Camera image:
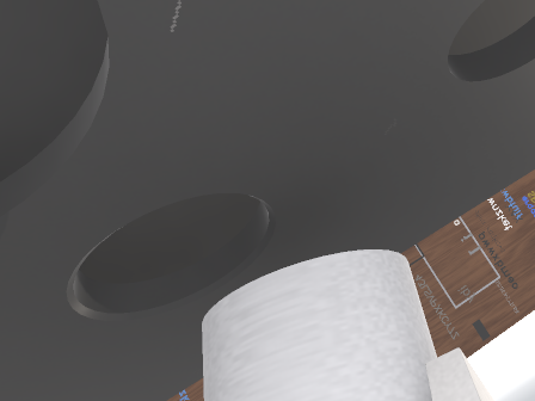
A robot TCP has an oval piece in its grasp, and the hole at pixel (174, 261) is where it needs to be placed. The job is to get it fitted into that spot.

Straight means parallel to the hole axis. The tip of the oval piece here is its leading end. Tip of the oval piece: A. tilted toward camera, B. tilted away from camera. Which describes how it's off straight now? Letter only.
A
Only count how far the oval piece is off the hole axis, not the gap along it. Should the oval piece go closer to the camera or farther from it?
Farther
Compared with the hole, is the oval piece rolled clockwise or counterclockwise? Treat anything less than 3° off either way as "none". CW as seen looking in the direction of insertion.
clockwise
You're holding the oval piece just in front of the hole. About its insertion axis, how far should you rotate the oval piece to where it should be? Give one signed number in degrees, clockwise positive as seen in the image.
-4°
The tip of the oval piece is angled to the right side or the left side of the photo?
It is angled to the right side.
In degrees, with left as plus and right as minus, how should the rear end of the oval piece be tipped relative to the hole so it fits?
-6°
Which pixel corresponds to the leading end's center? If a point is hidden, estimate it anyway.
(304, 298)
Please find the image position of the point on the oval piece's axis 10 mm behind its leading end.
(314, 360)
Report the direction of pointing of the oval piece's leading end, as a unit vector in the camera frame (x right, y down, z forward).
[-0.21, -0.73, 0.65]
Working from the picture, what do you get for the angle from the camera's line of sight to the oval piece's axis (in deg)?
67
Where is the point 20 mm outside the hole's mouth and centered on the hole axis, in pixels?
(186, 372)
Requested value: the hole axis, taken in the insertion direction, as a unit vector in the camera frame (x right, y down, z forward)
[-0.32, -0.66, 0.68]
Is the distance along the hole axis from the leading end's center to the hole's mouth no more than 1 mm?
no
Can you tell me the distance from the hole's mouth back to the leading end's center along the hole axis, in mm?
14.7
